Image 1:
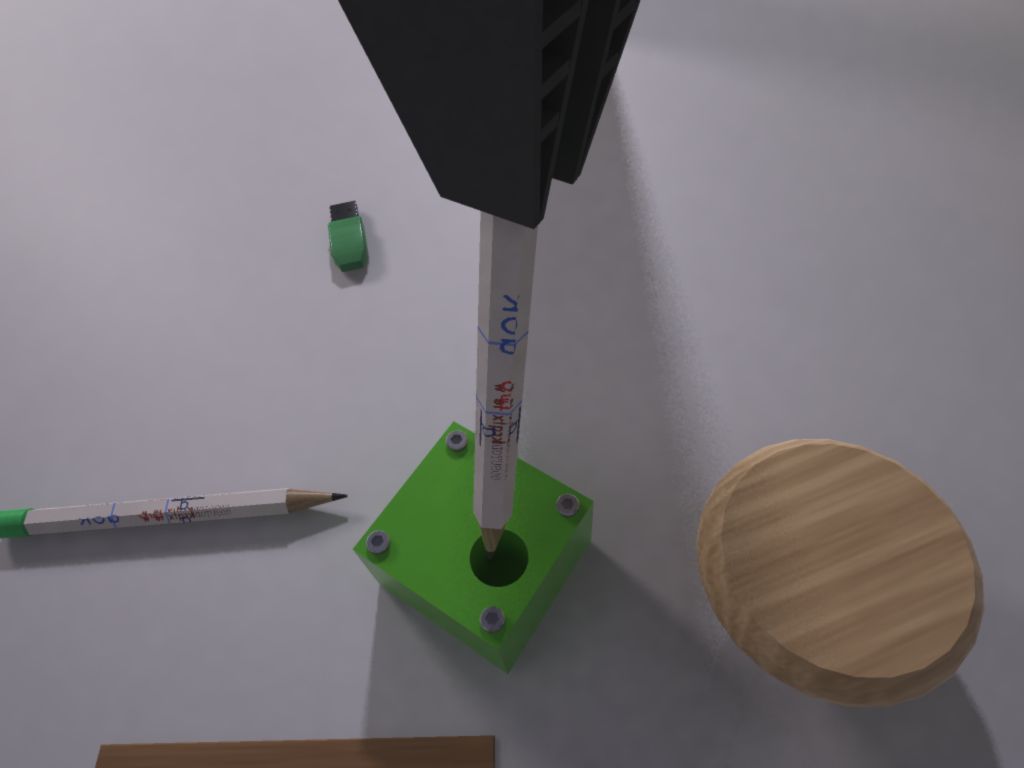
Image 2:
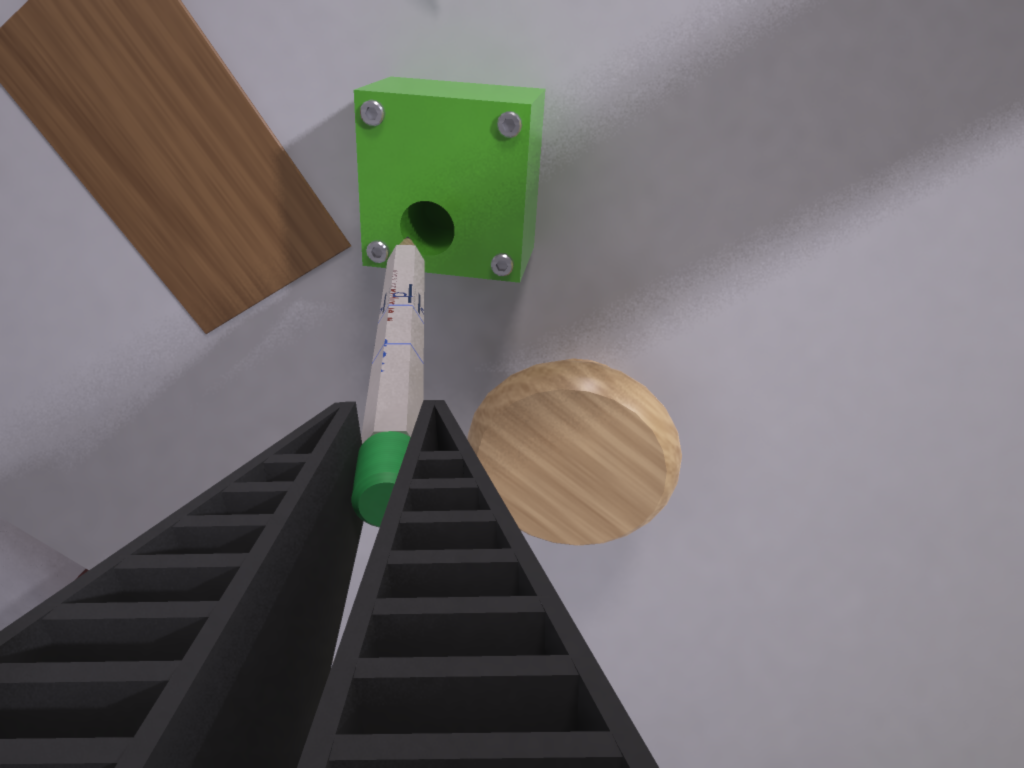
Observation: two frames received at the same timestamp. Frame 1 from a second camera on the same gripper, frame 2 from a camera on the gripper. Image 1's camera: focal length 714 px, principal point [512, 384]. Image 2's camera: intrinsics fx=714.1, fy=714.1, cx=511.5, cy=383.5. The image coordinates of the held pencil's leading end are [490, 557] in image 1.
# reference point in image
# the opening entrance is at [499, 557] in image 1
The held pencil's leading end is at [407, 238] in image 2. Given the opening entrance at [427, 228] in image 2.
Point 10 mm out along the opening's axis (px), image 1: [495, 545]
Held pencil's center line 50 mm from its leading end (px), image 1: [497, 434]
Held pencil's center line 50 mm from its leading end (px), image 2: [402, 303]
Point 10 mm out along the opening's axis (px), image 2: [418, 238]
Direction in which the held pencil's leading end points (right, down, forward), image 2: [-0.10, -0.47, 0.87]
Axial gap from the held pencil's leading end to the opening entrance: 9.2 mm
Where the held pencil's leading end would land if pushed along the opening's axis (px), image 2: [416, 228]
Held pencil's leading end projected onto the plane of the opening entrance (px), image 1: [493, 567]
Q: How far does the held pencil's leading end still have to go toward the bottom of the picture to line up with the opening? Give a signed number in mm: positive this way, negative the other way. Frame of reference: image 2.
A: -0.2
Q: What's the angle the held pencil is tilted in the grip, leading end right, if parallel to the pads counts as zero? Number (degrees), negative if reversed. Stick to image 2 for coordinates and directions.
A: -6
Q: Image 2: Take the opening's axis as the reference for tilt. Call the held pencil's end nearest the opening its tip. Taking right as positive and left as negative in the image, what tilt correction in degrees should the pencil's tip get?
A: 15°
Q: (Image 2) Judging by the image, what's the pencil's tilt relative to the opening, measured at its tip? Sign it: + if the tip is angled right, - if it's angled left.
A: -15°
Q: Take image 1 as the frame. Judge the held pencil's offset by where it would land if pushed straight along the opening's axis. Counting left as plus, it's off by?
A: 2.3 mm
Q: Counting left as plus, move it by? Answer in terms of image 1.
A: -2.3 mm
